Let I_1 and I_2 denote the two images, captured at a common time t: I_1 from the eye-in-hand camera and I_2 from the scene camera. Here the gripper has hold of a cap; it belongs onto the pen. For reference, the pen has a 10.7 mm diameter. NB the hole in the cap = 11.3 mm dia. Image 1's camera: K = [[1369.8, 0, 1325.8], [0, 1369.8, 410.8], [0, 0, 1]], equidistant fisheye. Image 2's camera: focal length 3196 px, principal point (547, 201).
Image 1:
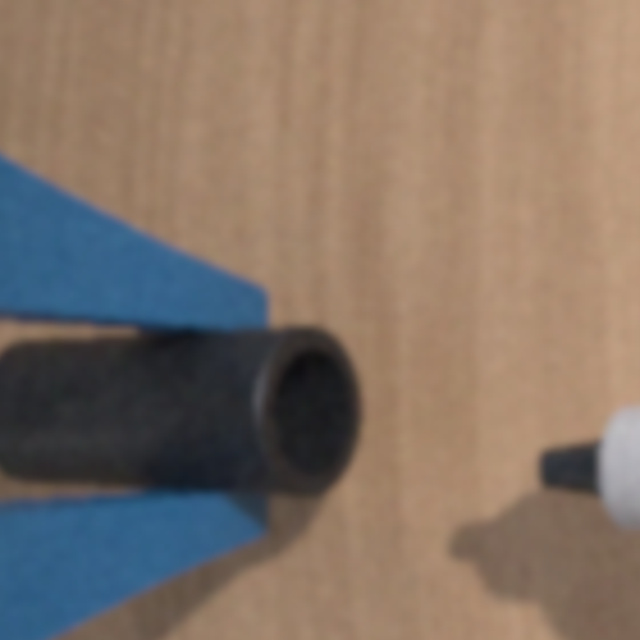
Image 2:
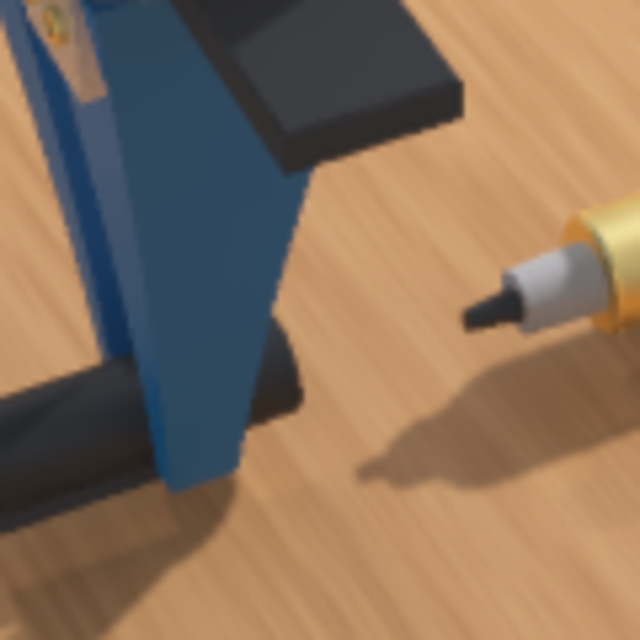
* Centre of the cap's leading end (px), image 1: (313, 411)
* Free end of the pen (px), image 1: (546, 468)
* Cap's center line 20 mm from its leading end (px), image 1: (173, 411)
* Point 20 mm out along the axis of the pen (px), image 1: (364, 467)
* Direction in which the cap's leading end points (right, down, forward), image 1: [1.00, 0.00, 0.00]
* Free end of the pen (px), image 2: (465, 321)
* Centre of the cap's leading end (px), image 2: (281, 359)
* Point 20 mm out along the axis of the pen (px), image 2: (336, 368)
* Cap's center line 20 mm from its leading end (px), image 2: (147, 406)
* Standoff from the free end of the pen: 26.2 mm
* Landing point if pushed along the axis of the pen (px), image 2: (449, 299)
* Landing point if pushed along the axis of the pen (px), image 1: (545, 406)

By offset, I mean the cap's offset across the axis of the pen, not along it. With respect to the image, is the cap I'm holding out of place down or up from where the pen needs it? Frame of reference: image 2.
up

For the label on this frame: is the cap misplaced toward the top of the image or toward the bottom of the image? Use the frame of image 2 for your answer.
Top

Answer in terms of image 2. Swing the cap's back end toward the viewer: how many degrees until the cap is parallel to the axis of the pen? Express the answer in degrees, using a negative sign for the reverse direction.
0

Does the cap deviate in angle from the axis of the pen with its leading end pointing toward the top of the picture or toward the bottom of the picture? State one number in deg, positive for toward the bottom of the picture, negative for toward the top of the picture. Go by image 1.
1
